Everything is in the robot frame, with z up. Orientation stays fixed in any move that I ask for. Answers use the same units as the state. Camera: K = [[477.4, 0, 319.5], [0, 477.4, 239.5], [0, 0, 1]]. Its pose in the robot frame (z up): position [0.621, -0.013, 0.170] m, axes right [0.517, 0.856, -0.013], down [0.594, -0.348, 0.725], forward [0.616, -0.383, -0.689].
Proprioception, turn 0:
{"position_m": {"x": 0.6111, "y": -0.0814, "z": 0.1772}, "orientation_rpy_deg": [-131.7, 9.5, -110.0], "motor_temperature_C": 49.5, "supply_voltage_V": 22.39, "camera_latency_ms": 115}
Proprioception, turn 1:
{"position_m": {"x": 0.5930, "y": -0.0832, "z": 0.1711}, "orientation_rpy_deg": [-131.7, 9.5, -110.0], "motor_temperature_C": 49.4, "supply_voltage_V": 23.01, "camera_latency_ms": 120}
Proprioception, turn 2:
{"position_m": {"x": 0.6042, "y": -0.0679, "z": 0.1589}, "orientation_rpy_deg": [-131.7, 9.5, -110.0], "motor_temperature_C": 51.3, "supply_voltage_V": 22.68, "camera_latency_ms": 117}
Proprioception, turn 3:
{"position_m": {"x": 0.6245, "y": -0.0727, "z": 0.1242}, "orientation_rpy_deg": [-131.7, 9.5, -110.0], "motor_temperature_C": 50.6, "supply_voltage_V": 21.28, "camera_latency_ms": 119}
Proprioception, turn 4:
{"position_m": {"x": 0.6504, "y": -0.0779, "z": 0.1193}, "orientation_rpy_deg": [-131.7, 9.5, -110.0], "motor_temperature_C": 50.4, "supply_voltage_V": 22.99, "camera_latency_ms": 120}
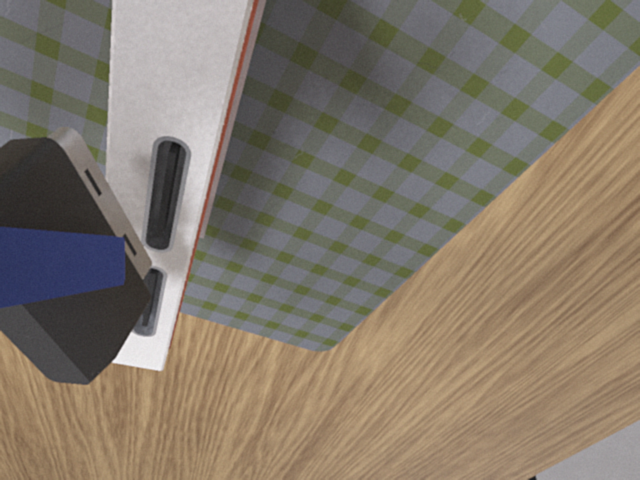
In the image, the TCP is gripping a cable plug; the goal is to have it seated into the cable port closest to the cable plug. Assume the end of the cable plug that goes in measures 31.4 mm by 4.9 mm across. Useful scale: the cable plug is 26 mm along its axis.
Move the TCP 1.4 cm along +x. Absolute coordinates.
{"x": 0.6644, "y": -0.0779, "z": 0.1193}
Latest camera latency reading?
120 ms
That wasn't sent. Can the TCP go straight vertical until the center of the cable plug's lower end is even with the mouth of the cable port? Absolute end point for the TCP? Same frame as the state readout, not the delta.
{"x": 0.6504, "y": -0.0779, "z": 0.1078}
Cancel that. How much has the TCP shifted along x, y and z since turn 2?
{"x": 0.0462, "y": -0.0100, "z": -0.0396}
